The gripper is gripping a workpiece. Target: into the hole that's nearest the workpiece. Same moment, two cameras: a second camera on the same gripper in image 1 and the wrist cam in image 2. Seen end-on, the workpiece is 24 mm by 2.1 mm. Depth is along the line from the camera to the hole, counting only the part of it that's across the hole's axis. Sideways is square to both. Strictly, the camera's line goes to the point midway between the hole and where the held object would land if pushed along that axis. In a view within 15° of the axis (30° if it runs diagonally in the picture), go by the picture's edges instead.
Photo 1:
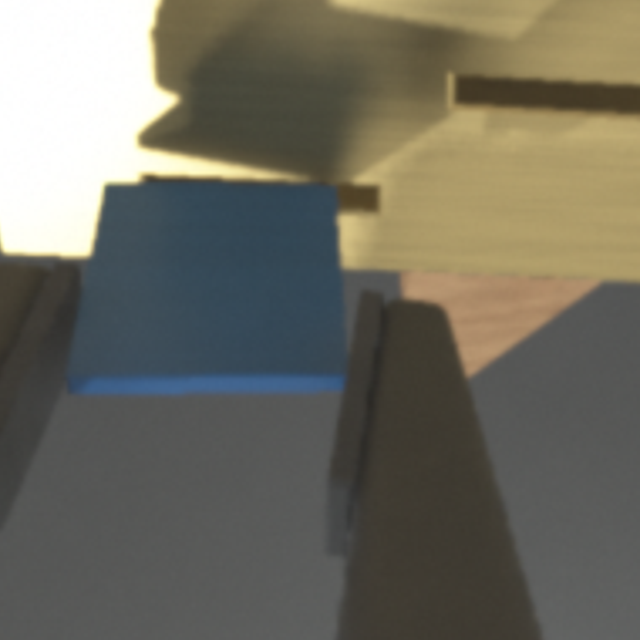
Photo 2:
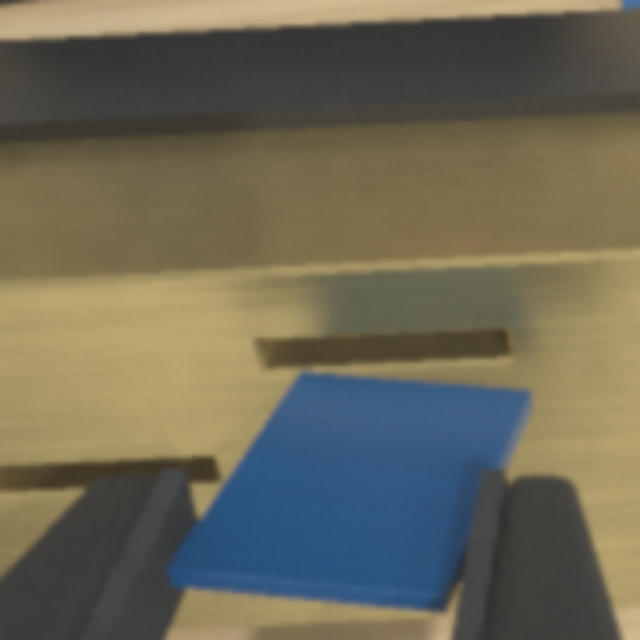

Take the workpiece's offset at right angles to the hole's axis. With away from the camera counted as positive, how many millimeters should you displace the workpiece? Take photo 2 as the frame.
-1.1 mm
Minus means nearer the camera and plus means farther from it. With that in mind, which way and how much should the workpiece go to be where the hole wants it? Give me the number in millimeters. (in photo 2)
-1.1 mm
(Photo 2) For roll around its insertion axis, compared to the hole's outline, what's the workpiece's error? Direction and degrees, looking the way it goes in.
Clockwise 3.2°
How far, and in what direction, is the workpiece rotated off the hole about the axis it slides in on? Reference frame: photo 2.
3.2 degrees clockwise
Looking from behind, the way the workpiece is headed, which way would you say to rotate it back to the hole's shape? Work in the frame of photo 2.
Counterclockwise.
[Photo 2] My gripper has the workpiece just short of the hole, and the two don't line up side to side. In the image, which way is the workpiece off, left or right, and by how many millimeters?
Right, 4.1 mm
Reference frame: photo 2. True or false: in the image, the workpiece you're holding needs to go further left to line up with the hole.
True
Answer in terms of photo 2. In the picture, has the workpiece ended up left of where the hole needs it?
No
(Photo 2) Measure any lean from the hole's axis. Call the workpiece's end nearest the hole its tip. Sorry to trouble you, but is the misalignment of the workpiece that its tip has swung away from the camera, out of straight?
No
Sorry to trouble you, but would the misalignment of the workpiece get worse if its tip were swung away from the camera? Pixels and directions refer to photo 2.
No
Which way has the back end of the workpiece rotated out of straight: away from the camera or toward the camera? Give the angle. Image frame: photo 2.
Away from the camera, 3.1°
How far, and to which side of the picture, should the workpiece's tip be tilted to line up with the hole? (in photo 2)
8.1° to the left
